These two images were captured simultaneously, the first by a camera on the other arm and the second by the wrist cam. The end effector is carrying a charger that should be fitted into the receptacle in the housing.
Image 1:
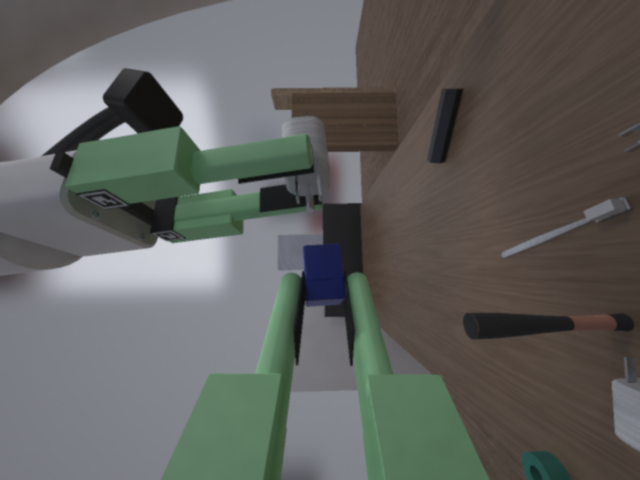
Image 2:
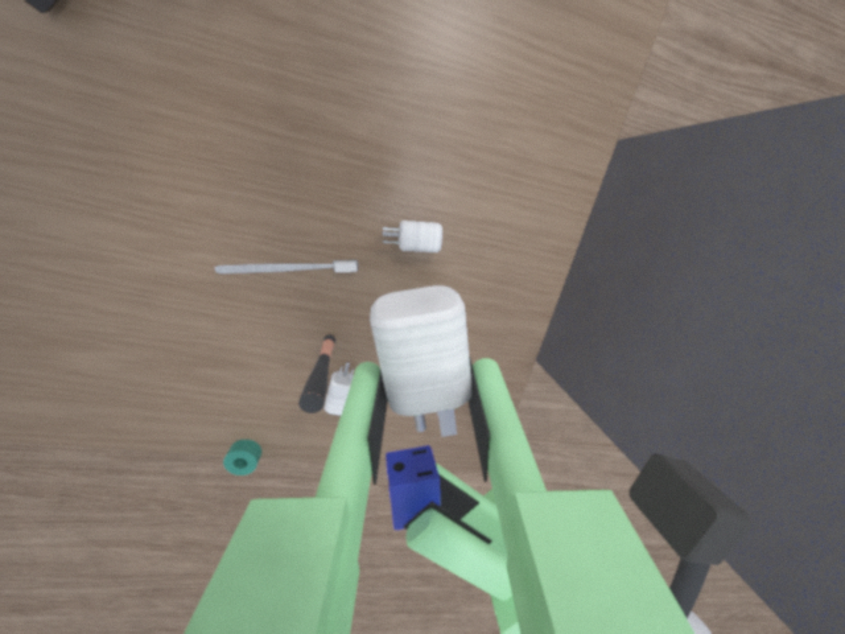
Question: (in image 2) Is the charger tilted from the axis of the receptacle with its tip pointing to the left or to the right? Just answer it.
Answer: Right
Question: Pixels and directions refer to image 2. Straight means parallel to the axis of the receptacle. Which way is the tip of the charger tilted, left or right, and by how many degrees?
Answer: Right, 5.9 degrees
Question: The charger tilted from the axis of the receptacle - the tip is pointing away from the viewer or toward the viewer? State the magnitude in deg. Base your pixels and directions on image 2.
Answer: 1.3° away
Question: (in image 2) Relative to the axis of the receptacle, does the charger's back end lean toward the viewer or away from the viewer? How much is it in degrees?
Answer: 1.3° toward
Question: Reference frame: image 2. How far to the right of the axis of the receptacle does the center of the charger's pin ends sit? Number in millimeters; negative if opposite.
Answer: 11
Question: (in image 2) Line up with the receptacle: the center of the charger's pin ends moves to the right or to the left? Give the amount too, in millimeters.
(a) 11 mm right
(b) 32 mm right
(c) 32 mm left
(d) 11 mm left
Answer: d
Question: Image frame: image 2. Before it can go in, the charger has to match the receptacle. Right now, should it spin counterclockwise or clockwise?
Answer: counterclockwise
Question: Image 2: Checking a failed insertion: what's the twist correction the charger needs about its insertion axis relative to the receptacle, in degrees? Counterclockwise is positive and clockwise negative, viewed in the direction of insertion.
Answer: 5.7°
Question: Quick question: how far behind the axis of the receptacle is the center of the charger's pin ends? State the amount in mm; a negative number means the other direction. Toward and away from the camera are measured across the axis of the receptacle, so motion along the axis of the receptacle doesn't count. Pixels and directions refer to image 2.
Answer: -3
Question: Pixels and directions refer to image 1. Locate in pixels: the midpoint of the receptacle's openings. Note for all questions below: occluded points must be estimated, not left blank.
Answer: [320, 251]
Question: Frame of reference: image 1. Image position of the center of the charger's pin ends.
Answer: [309, 204]
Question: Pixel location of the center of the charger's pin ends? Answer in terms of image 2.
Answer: [434, 426]
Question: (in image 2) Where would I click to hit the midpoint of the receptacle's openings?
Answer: [411, 464]
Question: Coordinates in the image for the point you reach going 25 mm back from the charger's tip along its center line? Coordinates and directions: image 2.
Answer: [427, 378]
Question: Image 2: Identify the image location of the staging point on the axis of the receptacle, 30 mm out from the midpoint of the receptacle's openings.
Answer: [408, 413]
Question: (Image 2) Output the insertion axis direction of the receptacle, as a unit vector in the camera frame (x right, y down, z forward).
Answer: [0.03, 0.91, 0.41]
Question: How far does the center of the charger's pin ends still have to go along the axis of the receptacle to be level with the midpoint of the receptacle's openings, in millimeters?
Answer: 25 mm
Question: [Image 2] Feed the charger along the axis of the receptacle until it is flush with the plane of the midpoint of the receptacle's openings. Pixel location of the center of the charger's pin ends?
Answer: [435, 468]
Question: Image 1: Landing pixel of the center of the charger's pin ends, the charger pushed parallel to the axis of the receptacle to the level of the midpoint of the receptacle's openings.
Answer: [312, 245]
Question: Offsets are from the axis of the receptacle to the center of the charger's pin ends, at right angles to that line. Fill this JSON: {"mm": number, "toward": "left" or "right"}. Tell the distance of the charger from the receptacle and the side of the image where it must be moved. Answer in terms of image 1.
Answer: {"mm": 4, "toward": "right"}
